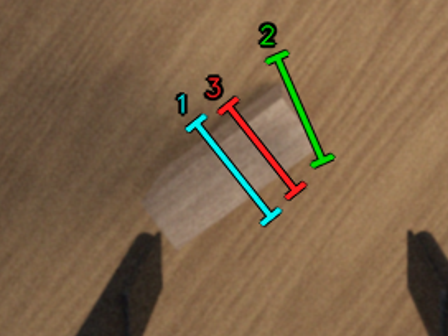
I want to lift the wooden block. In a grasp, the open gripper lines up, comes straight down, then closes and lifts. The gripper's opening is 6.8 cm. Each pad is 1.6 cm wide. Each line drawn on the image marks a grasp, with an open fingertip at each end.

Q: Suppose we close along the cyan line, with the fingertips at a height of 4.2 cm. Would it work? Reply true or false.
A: true
